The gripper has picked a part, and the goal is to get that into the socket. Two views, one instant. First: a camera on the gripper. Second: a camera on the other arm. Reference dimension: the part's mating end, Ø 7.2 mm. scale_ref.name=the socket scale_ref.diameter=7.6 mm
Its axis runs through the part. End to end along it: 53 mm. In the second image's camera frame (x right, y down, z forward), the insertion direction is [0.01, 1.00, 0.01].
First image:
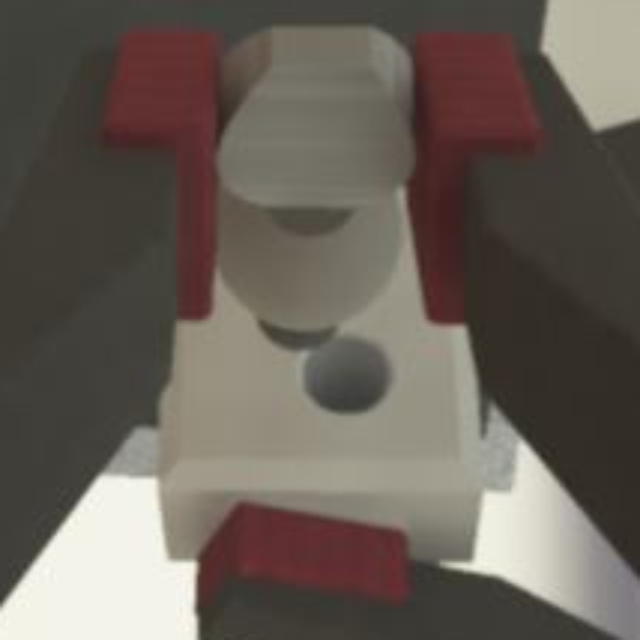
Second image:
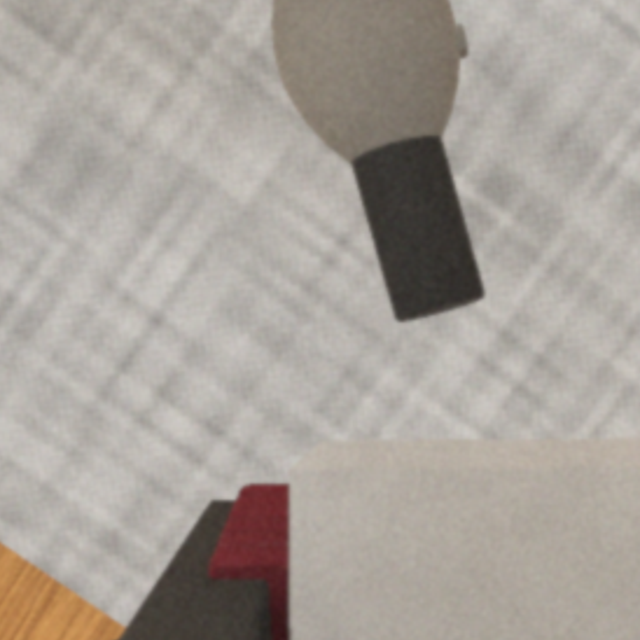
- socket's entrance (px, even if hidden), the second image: (441, 442)
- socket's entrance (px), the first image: (345, 372)
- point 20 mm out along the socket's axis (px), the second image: (439, 170)
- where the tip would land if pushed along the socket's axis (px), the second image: (442, 443)
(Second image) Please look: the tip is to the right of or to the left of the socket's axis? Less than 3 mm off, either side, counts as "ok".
ok
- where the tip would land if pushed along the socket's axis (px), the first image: (299, 371)
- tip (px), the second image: (441, 309)
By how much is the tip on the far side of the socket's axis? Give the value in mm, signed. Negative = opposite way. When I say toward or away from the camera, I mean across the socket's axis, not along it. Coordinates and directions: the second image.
+4
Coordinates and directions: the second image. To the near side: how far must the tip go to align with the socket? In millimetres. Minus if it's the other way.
+4
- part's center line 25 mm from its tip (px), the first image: (307, 210)
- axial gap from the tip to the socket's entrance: 10 mm
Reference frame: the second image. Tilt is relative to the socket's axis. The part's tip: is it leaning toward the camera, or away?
away
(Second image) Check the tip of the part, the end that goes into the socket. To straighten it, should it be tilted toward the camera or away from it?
Toward the camera
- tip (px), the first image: (298, 309)
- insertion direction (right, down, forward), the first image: [0.04, 0.66, 0.75]
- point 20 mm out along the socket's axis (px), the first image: (348, 243)
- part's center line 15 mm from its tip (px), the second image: (387, 118)
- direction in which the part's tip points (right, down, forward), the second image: [0.27, 0.96, 0.05]
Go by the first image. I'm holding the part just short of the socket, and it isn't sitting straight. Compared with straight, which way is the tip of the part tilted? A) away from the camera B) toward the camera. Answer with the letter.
A
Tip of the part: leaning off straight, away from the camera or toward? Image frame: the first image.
Away
